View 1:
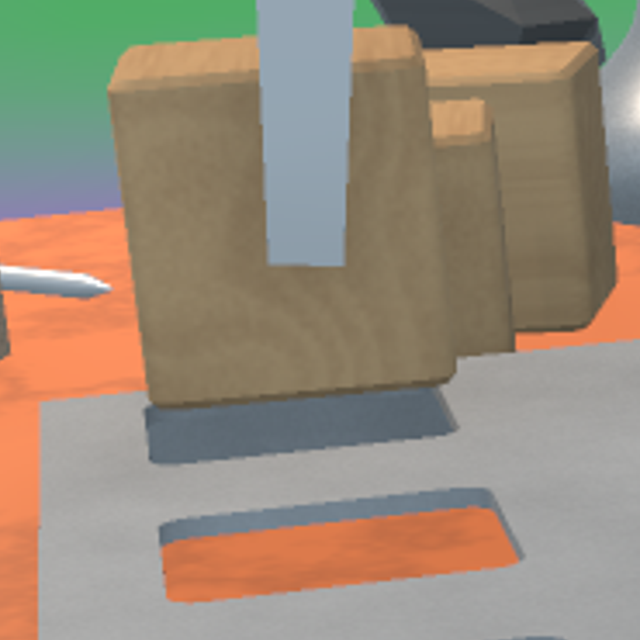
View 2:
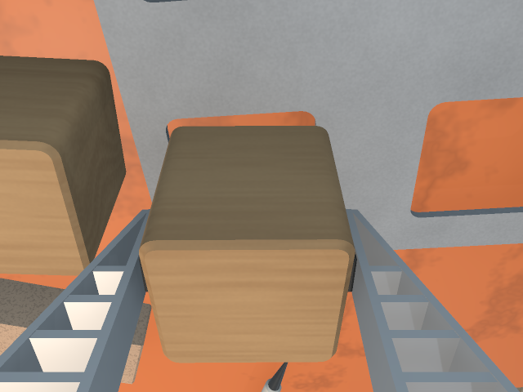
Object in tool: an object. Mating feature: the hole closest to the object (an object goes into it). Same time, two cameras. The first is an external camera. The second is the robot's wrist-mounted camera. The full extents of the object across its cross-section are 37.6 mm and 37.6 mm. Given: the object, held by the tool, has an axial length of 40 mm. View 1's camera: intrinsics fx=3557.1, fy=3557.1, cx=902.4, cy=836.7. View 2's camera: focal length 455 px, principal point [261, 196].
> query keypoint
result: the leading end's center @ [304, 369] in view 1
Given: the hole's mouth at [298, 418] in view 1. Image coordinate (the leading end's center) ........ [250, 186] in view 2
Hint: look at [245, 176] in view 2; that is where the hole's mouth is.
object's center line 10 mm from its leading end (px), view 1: [295, 291]
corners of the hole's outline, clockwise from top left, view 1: [142, 404], [432, 373], [462, 433], [150, 467]
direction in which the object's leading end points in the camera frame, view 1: [0.06, 0.94, 0.34]
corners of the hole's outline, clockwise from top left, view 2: [162, 119], [316, 110], [314, 223], [188, 230]
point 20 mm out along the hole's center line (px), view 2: [244, 226]
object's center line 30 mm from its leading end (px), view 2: [249, 274]
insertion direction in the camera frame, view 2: [-0.01, -0.64, 0.77]
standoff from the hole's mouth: 6.5 mm
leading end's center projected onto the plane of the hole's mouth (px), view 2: [251, 171]
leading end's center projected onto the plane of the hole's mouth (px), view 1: [310, 419]

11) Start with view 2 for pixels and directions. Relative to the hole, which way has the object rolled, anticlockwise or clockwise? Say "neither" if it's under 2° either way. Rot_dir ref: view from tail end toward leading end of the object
clockwise

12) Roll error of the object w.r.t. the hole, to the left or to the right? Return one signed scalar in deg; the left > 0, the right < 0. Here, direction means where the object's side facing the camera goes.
-3.8

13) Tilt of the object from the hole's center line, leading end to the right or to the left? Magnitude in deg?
0.0°

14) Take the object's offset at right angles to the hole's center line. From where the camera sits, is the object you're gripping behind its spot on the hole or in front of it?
In front

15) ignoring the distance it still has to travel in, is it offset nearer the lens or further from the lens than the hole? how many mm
nearer the lens, 1.7 mm
